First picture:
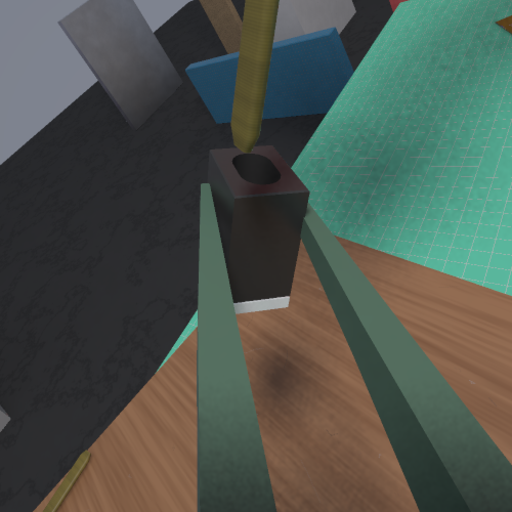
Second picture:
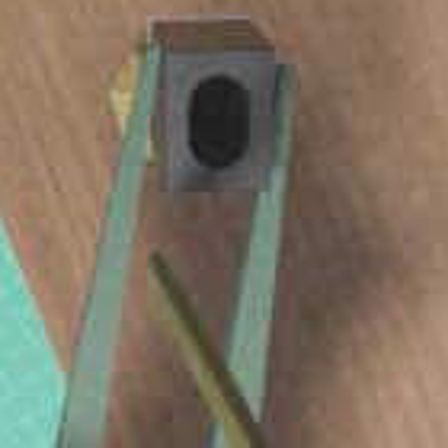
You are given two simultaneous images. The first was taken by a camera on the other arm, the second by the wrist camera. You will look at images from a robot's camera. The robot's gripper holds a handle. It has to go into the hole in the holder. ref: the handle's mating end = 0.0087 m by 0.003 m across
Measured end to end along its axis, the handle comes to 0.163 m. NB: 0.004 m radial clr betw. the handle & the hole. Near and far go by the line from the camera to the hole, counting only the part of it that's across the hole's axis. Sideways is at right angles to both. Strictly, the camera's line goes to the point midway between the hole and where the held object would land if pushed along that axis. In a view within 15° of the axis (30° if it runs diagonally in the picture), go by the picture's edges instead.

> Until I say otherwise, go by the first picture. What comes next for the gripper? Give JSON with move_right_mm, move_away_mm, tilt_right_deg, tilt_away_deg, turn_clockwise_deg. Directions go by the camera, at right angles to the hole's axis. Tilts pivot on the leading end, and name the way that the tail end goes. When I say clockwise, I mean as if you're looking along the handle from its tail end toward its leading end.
{"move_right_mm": 3.5, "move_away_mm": 24.4, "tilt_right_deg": -2, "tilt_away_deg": -5, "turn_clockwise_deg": 9}
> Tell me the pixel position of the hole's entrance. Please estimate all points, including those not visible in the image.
(255, 168)
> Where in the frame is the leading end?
(242, 147)
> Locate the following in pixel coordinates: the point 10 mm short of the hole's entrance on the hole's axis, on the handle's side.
(259, 134)
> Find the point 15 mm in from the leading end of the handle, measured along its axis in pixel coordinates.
(251, 74)
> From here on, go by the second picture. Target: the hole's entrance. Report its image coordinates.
(218, 122)
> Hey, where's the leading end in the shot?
(155, 271)
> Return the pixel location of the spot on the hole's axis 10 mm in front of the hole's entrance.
(225, 134)
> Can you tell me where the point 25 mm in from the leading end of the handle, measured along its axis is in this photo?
(176, 308)
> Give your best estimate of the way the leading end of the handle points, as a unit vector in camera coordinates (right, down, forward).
[-0.09, -0.35, 0.93]
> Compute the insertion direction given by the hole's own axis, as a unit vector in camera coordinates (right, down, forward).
[-0.03, -0.42, 0.91]
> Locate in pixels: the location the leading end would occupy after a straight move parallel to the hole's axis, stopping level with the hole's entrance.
(149, 241)
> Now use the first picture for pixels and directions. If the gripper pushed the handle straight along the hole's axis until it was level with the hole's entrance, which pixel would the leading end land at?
(235, 220)
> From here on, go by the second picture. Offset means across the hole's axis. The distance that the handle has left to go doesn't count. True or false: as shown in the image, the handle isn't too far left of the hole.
False
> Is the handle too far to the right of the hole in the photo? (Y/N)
N
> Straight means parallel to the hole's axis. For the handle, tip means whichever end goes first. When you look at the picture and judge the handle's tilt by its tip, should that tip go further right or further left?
The tip should go further right.
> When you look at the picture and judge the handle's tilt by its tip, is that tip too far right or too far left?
The tip is too far left.
